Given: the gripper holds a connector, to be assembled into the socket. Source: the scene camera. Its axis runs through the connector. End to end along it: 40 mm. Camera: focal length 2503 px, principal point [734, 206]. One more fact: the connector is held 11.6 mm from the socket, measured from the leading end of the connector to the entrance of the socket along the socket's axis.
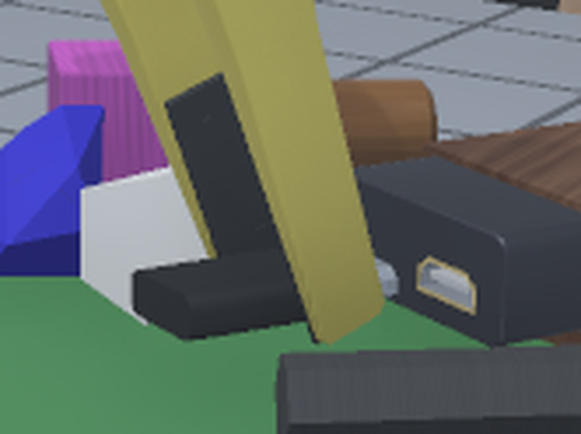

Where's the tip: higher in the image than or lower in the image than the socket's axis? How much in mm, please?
higher, 4.3 mm
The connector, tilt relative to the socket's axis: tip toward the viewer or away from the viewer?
toward
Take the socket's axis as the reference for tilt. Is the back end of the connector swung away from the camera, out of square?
Yes
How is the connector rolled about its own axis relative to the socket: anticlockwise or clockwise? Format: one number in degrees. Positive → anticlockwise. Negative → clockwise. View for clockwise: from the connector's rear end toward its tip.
2
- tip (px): [376, 270]
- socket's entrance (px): [446, 283]
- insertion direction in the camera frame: [0.72, -0.13, 0.68]
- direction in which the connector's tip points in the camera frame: [0.77, -0.12, 0.63]
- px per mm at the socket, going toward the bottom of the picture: 5.9
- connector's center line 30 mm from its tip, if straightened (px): [222, 298]
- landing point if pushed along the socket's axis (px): [432, 260]
